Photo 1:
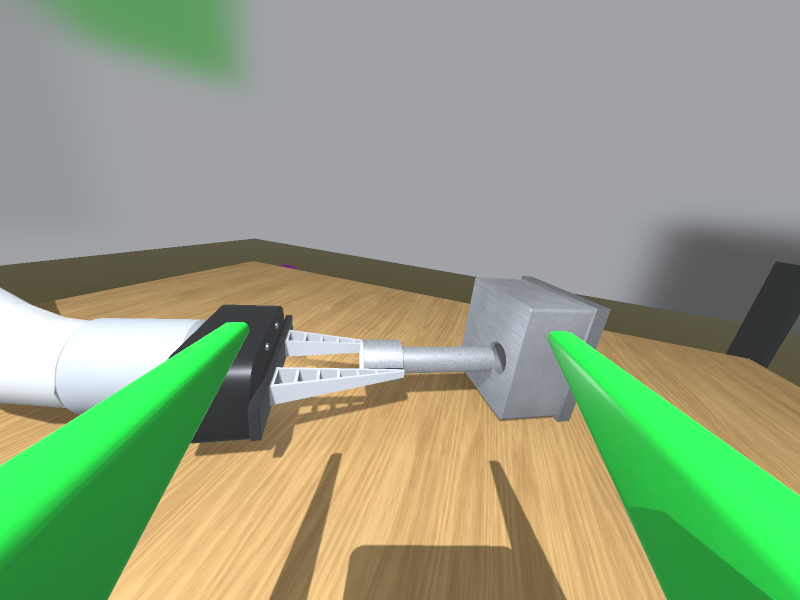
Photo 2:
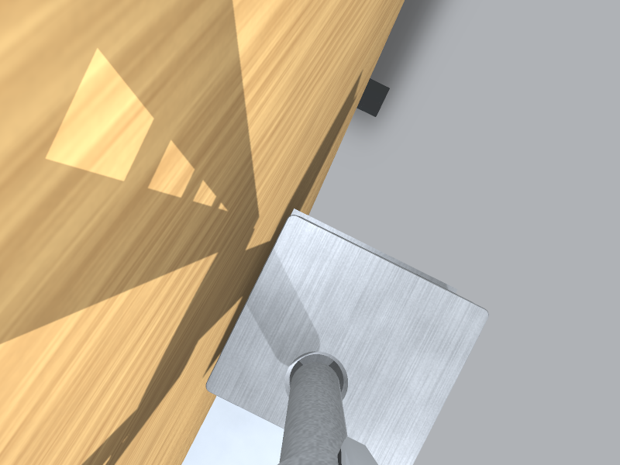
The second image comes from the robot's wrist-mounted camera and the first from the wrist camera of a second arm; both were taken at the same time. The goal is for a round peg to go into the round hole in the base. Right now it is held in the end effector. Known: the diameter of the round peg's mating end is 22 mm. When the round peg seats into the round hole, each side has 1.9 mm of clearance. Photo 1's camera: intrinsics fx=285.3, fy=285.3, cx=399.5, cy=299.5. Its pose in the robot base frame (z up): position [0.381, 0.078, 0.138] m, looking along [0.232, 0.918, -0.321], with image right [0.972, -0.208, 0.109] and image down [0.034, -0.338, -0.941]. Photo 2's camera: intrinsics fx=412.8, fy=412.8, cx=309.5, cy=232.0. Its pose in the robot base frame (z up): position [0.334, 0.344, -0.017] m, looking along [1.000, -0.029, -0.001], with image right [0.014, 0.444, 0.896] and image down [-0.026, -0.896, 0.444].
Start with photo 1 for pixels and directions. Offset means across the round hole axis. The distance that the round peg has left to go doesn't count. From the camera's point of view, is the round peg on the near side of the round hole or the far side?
The far side.
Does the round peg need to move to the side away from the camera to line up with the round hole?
No
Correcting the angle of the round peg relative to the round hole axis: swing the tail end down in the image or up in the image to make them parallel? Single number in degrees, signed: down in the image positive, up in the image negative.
0.2
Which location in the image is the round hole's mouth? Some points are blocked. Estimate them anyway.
[496, 358]
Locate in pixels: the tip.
[487, 358]
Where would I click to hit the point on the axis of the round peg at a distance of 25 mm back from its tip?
[462, 359]
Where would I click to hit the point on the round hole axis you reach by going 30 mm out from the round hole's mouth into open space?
[465, 358]
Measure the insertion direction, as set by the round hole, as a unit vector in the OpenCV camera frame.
[0.97, 0.03, 0.23]
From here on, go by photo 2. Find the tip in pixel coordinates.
[315, 386]
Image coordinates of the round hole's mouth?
[316, 382]
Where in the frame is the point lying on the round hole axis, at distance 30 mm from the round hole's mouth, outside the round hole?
[316, 412]
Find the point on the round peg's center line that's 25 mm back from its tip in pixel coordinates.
[315, 411]
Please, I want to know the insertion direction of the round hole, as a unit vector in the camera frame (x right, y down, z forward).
[0.01, -0.03, 1.00]
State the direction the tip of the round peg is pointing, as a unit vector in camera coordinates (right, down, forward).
[0.01, -0.03, 1.00]
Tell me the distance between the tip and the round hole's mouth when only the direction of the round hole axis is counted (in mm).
7.6 mm
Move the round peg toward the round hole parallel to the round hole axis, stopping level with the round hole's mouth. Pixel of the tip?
[315, 379]
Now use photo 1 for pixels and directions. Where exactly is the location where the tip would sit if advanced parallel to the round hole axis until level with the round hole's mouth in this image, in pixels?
[495, 358]
